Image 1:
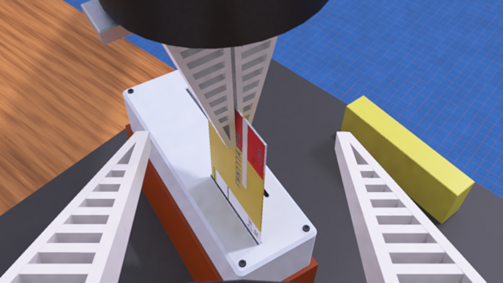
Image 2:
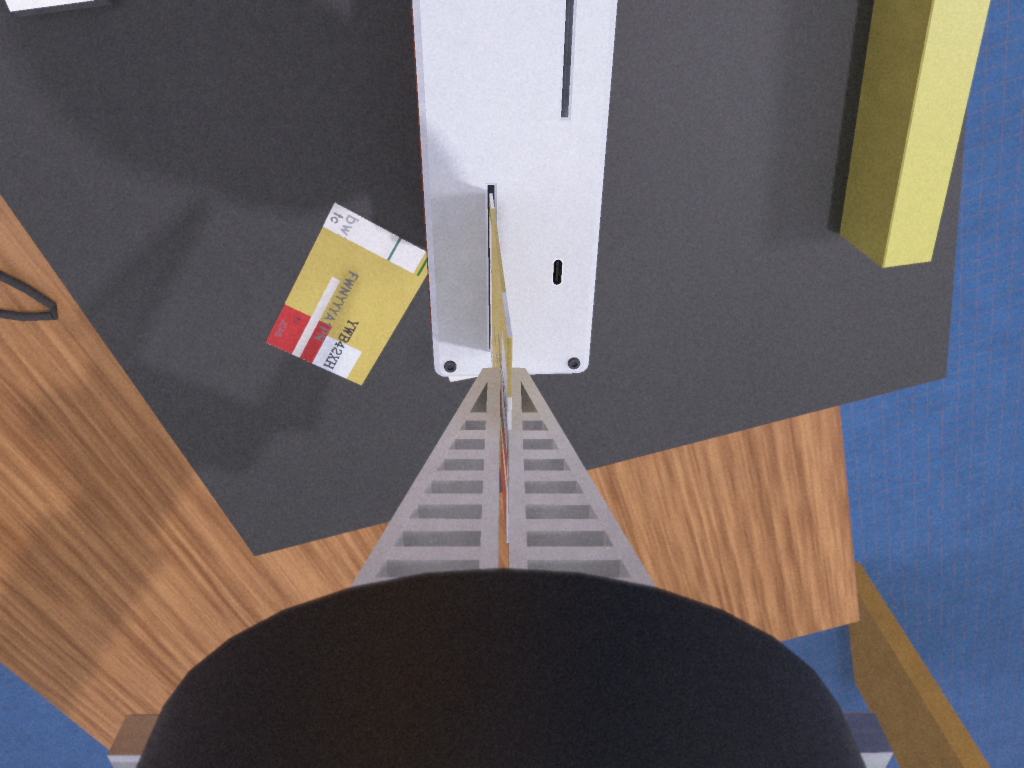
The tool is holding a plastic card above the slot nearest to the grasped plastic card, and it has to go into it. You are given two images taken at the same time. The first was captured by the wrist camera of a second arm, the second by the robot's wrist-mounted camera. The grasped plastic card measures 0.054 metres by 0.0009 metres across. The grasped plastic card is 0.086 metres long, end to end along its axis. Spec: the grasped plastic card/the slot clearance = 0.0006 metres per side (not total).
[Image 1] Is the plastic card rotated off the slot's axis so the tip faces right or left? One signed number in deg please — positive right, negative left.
0

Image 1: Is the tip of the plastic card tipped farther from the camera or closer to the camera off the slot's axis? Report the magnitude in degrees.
0 deg

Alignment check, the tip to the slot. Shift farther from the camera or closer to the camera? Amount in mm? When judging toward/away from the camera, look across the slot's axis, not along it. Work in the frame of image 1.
1.2 mm farther

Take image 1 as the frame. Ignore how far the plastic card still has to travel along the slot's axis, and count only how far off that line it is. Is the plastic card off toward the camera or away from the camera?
toward the camera
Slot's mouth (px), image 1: (234, 207)
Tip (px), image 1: (235, 207)
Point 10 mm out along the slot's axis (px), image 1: (233, 197)
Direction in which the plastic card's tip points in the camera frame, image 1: [-0.02, 0.63, 0.77]
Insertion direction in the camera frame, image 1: [-0.01, 0.63, 0.77]
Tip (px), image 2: (491, 278)
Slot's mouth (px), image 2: (491, 273)
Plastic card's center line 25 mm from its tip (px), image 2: (495, 315)
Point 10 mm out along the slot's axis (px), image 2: (493, 287)
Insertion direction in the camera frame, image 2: [-0.07, -0.54, 0.84]
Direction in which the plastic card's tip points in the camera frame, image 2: [-0.07, -0.54, 0.84]
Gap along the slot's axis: 1.1 mm
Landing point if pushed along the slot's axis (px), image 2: (491, 277)
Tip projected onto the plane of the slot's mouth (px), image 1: (235, 208)
